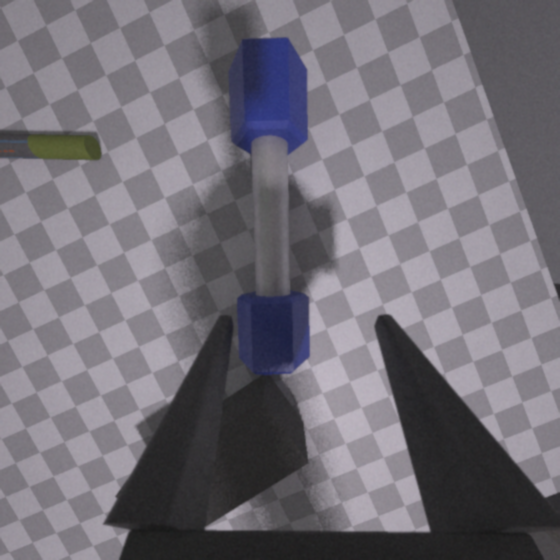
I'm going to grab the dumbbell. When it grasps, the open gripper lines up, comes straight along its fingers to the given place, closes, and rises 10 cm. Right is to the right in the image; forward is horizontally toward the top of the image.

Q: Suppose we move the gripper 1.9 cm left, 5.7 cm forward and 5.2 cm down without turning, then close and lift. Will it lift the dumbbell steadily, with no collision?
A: Yes.

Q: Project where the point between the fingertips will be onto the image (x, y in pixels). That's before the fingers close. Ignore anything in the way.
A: (270, 219)

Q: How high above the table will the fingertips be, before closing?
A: 2.1 cm

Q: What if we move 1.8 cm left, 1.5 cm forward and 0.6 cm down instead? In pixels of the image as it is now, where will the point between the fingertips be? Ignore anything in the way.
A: (268, 288)

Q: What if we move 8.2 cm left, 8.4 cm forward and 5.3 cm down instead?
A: (178, 181)
